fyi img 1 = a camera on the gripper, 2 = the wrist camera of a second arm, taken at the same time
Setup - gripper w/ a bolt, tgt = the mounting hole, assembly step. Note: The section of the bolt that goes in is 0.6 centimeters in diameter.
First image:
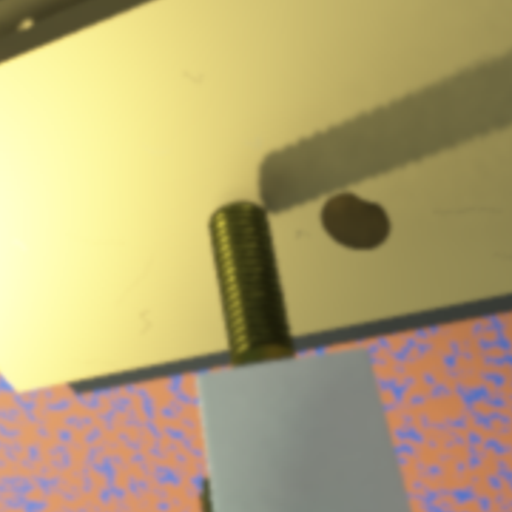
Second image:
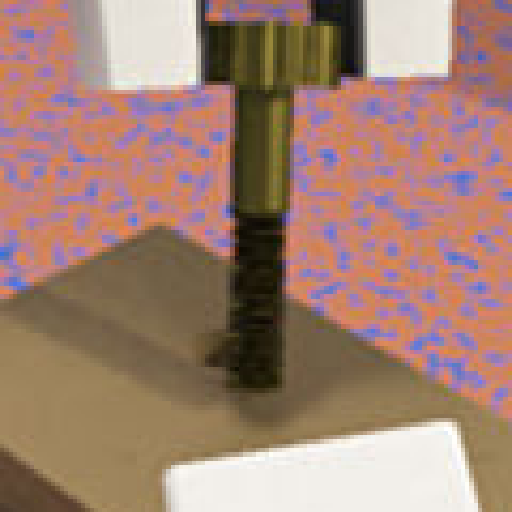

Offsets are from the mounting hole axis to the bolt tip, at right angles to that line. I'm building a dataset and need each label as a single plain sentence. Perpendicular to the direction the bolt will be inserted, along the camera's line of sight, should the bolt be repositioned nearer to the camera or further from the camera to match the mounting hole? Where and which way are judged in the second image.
It should be repositioned further from the camera.

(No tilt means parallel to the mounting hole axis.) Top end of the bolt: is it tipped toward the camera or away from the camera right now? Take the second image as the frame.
away

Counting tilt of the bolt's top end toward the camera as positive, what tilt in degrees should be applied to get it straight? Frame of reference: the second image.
27°

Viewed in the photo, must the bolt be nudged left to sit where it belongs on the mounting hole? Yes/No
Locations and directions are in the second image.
Yes

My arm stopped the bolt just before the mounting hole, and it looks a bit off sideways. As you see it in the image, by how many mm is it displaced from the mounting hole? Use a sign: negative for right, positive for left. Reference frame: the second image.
-3.2 mm

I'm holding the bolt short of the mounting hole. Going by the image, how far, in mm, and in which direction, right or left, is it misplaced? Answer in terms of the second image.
3.2 mm, right
